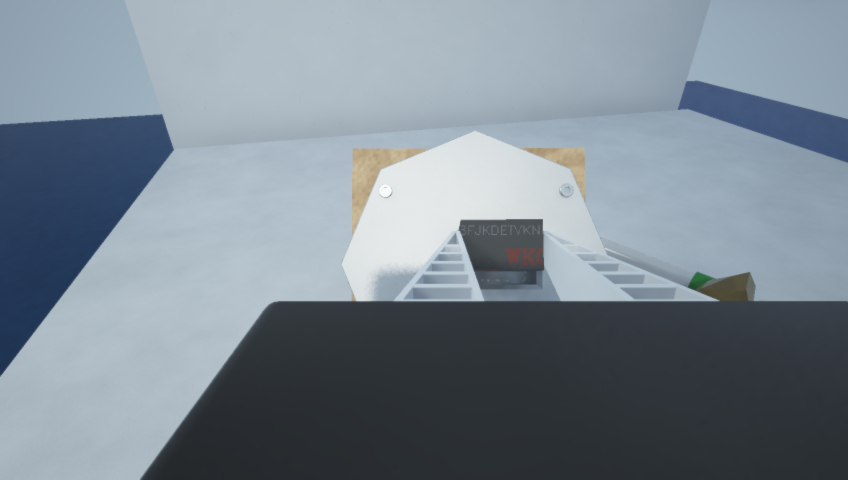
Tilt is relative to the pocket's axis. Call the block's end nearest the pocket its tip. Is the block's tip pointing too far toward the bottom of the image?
Yes
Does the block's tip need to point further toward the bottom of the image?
No
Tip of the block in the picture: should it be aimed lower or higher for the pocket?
higher
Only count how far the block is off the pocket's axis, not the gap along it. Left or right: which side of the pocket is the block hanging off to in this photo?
left
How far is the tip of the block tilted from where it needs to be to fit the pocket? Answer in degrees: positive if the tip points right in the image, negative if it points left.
+2.6°
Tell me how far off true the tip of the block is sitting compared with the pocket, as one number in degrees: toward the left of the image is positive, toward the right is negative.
-2.6°
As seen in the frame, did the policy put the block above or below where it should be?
Above
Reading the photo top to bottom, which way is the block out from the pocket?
Toward the top
